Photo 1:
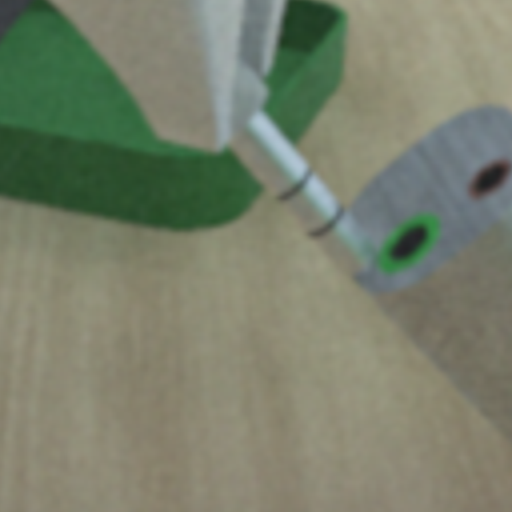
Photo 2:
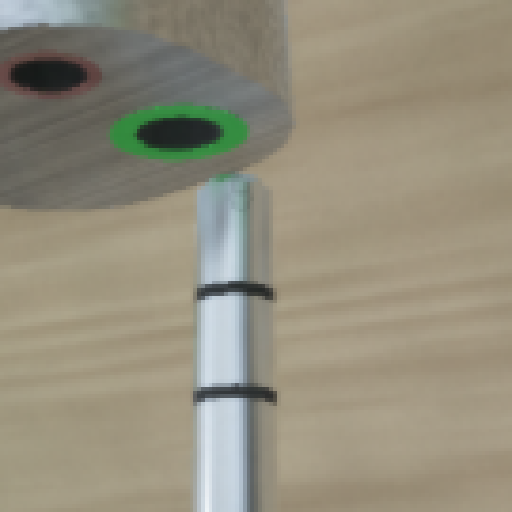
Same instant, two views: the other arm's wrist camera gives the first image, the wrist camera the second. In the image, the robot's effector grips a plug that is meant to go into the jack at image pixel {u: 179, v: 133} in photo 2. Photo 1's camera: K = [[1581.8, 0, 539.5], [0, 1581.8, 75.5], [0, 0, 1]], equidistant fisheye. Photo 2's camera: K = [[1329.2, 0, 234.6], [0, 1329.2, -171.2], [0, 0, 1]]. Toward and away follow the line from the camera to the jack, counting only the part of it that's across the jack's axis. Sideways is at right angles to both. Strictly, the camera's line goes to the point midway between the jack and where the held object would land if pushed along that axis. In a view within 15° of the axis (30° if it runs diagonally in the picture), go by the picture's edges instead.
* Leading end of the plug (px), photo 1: x=362, y=263
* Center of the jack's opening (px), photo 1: x=408, y=243
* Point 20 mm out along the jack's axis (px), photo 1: x=325, y=149
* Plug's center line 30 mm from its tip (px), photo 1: x=233, y=115
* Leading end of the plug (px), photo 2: x=235, y=182
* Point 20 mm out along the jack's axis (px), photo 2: x=183, y=396
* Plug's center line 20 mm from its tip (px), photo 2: x=235, y=443
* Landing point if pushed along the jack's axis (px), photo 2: x=234, y=156
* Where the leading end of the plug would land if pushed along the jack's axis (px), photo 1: x=371, y=273
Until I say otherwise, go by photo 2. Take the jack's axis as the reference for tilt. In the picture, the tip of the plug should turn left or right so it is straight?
left
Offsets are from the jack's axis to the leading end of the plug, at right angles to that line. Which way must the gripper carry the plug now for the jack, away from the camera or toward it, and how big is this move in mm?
Toward the camera, 5 mm.
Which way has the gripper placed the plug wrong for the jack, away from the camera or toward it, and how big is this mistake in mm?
Away from the camera, 5 mm.
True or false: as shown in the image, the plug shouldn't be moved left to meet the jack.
False
